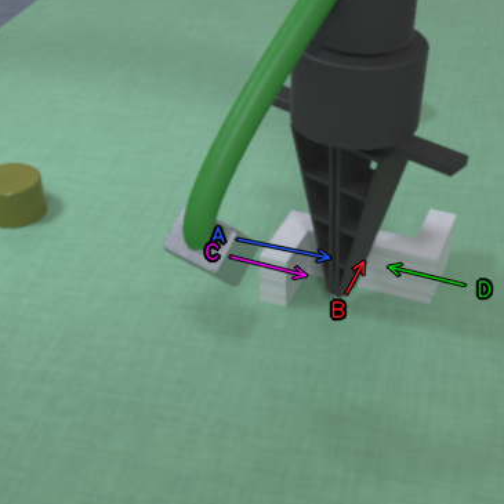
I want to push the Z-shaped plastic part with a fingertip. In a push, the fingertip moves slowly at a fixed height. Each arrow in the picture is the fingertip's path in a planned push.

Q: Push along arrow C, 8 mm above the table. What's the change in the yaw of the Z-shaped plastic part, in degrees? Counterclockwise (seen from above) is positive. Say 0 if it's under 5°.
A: 9
